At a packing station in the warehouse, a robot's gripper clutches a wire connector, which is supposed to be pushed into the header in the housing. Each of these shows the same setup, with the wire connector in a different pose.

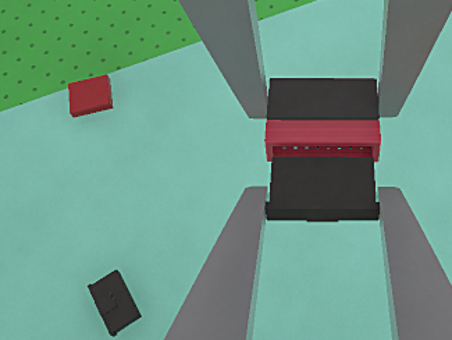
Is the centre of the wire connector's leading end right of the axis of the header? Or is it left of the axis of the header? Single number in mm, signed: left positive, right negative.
0.0
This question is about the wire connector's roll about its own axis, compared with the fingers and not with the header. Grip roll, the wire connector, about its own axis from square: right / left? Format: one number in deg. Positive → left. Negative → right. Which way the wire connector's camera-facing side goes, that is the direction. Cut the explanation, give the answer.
0.0
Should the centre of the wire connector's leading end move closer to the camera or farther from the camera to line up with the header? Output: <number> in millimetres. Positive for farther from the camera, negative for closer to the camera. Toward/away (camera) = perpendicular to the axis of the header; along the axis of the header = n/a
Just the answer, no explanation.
0.0
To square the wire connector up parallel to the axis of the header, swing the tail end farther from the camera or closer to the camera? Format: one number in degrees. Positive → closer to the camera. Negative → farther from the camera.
0.0
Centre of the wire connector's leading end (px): (322,162)
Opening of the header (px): (322,152)
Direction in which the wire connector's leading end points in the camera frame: [0.00, -0.74, 0.67]

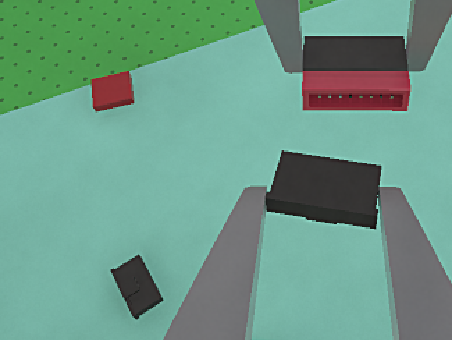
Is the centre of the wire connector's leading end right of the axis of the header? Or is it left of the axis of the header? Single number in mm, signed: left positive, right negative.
7.3
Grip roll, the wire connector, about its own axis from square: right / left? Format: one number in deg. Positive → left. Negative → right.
0.0
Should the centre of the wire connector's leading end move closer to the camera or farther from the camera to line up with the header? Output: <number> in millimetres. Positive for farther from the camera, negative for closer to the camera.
-2.3
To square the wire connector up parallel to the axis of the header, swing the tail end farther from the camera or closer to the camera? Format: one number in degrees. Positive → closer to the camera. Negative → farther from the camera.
-0.5
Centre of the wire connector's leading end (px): (331,163)
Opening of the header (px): (355,100)
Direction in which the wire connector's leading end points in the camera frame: [0.18, -0.69, 0.70]

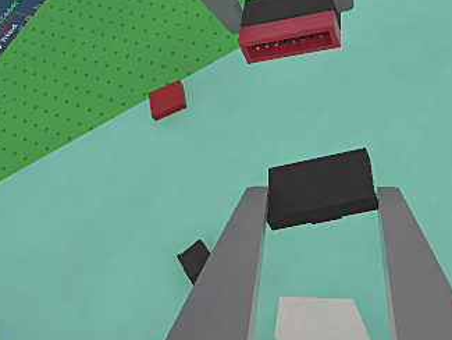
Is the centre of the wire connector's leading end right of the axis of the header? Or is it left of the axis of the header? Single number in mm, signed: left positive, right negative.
-10.7
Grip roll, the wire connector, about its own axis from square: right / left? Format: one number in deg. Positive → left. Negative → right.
15.6
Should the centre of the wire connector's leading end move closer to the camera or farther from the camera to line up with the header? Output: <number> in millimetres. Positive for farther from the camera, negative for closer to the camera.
-3.3
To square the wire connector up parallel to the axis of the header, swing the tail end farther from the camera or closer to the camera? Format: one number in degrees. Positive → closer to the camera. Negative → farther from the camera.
0.7
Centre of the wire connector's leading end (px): (319,163)
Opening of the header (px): (289,45)
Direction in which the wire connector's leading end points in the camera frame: [-0.06, -0.71, 0.70]

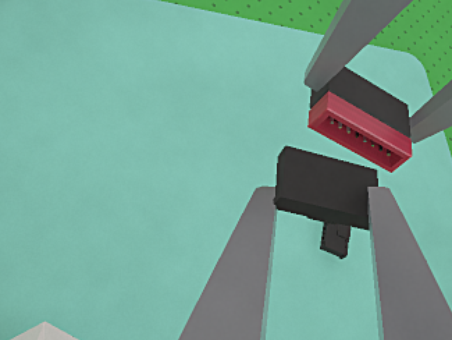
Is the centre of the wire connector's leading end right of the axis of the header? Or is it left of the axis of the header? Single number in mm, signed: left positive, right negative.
9.0
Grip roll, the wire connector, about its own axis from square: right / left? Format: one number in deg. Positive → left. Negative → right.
-24.4
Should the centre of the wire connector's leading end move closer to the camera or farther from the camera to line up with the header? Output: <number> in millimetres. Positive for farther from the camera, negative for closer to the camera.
5.3
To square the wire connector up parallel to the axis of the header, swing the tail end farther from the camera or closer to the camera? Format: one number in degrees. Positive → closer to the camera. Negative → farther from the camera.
8.1
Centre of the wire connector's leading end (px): (328,162)
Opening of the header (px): (360,142)
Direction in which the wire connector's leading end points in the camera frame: [0.00, -0.74, 0.67]

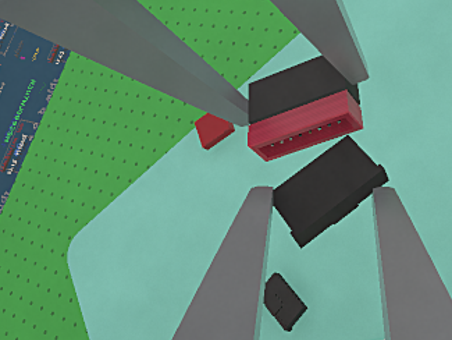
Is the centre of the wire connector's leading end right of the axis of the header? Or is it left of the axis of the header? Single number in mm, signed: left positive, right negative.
-0.9
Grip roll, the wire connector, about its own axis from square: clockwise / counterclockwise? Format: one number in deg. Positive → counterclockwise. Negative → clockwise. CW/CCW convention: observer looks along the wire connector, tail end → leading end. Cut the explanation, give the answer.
19.6
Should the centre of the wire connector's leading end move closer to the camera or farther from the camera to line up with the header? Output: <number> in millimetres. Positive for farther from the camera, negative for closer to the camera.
-1.8
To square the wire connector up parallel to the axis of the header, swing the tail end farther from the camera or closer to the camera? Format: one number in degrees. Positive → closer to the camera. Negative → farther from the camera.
-11.4
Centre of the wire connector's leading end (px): (310,169)
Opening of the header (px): (305,138)
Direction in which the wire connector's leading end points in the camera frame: [-0.54, -0.52, 0.66]

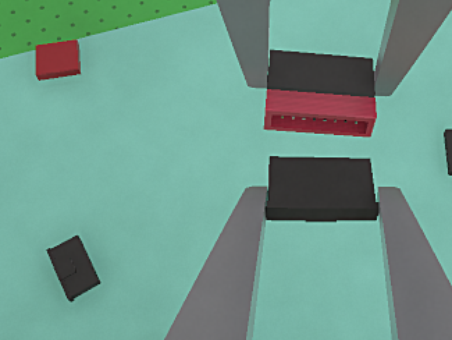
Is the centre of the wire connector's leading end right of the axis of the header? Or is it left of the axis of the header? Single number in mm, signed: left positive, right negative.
0.0
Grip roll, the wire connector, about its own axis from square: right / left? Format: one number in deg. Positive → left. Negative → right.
-6.5
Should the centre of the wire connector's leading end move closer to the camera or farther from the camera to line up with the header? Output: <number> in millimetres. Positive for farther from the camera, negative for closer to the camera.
0.0
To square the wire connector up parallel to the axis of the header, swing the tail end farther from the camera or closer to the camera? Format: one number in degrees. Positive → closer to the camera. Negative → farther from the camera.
-1.8
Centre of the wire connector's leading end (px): (319,162)
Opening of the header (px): (319,124)
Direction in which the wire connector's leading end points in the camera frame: [-0.06, -0.73, 0.68]

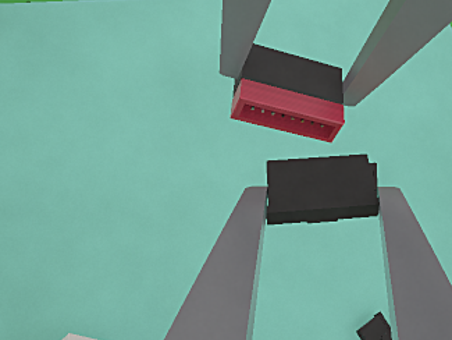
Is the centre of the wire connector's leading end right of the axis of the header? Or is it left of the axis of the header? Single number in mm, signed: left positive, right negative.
-8.1
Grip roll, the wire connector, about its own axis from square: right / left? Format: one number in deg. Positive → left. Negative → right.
-2.6
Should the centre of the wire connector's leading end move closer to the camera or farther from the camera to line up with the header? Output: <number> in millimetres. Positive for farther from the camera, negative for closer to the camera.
-0.1
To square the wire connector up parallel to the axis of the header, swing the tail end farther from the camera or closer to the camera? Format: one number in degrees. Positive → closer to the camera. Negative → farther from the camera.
2.2
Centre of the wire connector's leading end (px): (316,162)
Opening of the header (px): (287,121)
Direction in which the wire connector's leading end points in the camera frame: [-0.12, -0.74, 0.67]

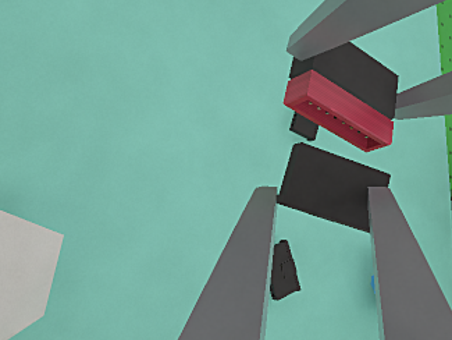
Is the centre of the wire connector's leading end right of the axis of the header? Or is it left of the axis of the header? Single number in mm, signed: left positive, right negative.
-2.5
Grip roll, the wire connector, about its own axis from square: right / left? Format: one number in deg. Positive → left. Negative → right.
-24.5
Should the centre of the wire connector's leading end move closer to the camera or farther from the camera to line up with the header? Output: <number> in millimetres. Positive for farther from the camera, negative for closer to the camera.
-3.8
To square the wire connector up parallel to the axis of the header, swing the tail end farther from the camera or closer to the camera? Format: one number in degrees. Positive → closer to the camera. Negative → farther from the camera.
14.4
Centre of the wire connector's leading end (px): (342,159)
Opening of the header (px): (338,125)
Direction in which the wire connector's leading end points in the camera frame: [0.26, -0.92, 0.30]
